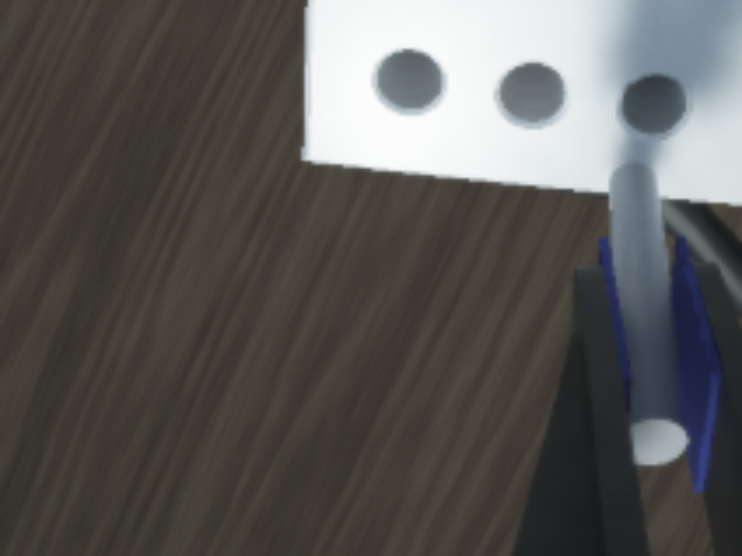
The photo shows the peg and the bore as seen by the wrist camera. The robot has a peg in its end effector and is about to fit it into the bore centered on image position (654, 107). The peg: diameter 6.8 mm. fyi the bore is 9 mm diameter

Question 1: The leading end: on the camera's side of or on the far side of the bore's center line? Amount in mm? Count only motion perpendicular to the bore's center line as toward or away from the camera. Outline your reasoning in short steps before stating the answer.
Leading end at [633, 183], bore at [654, 107]
Gap along the axis ≈ 2.5 mm
Pushed straight in, it lands at [631, 174]
Its miss has a component of 60.7 px away from the camera
Scale that way ≈ 6.29 px/mm
Offset = 60.7 / 6.29 = 9.7 mm
So: 9.7 mm to the far side
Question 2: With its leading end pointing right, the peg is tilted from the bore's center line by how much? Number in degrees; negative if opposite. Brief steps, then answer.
Leading end at [633, 183]
30 mm back along its center line: [644, 326]
If it were straight, that would be at [655, 322]
The difference has a component of 11.3 px left
At about 8.84 px/mm, that's 11.3 / 8.84 = 1.3 mm
Its back end leans asin(1.3 / 30) = 2° that way, so its leading end points right
So: 2
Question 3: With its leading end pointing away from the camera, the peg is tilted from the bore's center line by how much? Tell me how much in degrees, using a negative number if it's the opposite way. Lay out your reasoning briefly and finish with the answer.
Leading end at [633, 183]
30 mm back along its center line: [644, 326]
If it were straight, that would be at [655, 322]
The difference has a component of 1.6 px away from the camera
At about 6.67 px/mm, that's 1.6 / 6.67 = 0.2 mm
Its back end leans asin(0.2 / 30) = 0° that way
So: 0
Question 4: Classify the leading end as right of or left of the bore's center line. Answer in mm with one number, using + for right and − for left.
-4.9
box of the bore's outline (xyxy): [621, 78, 687, 136]
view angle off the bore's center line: 28°
